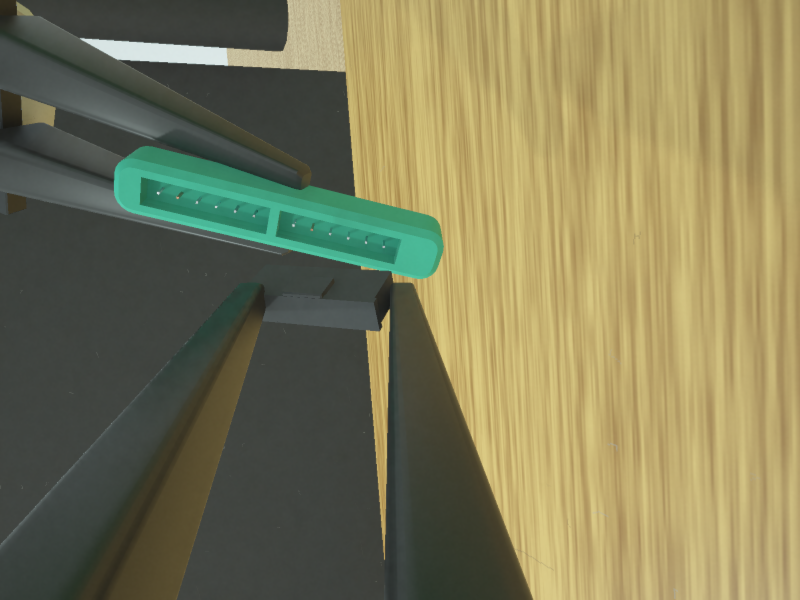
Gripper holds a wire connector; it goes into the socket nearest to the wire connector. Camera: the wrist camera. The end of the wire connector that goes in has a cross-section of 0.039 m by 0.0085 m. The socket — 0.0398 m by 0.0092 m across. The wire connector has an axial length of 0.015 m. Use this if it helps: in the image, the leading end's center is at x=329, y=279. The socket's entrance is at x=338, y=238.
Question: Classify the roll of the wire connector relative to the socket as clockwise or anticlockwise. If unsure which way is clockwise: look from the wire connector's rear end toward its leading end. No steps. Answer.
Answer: anticlockwise
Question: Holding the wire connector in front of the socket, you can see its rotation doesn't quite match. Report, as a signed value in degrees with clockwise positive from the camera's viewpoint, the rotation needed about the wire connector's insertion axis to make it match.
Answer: +23 degrees
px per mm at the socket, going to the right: 3.1
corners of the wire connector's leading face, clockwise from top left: x=266, y=264, x=391, y=270, x=396, y=296, x=274, y=288
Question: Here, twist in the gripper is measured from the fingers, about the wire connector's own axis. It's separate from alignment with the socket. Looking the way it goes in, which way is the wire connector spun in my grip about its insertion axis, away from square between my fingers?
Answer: Counterclockwise
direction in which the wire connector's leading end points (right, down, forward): [0.32, -0.57, 0.76]
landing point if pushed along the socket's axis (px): x=338, y=238
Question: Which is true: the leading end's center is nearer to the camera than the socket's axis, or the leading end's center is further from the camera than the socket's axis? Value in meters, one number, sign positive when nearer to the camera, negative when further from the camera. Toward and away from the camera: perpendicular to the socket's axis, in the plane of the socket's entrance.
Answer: -0.0003
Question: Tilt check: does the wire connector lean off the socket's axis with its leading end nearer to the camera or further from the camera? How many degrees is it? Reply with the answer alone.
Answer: nearer, 11°
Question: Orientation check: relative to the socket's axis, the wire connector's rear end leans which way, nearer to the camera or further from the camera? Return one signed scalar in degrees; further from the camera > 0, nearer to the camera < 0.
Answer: 11
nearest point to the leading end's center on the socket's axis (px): x=330, y=279
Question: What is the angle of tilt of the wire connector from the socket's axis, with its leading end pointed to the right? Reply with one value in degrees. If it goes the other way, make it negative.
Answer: 17
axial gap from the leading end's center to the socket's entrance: 0.0285 m
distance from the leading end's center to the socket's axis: 0.0003 m
